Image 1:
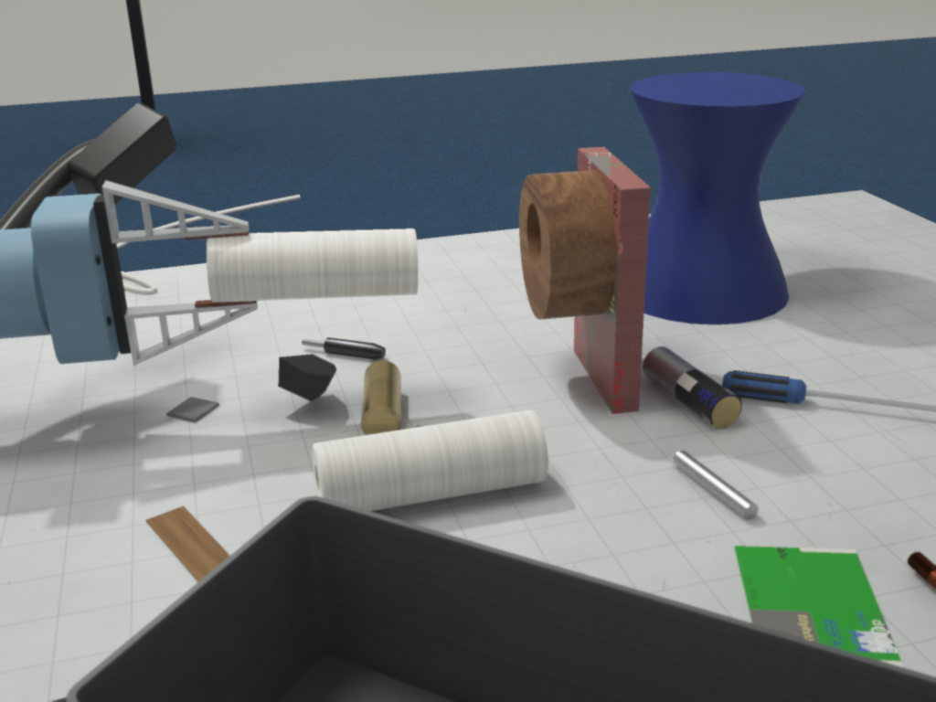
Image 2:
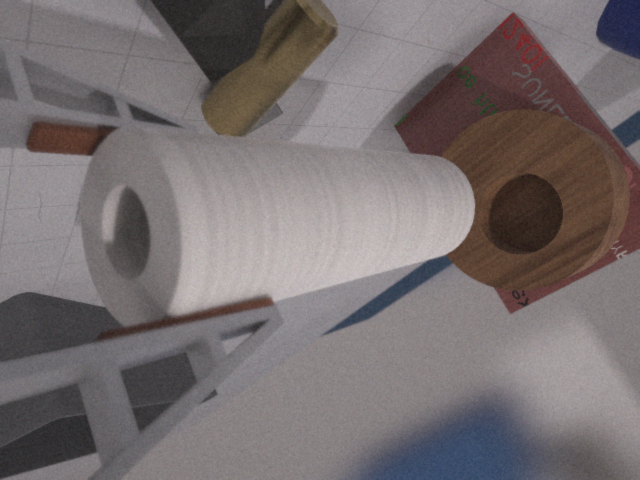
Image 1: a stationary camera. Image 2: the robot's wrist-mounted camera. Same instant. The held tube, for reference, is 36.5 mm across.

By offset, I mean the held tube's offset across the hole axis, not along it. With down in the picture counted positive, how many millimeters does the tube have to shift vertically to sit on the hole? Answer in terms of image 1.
-9.7 mm
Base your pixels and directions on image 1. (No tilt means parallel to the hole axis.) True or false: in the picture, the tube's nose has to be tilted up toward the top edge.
True
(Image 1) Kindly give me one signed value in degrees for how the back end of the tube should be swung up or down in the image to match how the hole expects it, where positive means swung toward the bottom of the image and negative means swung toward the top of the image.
+3°
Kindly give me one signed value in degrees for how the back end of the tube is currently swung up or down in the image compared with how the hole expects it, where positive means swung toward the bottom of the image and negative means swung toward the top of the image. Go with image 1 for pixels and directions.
-3°
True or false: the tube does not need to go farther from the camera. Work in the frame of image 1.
False
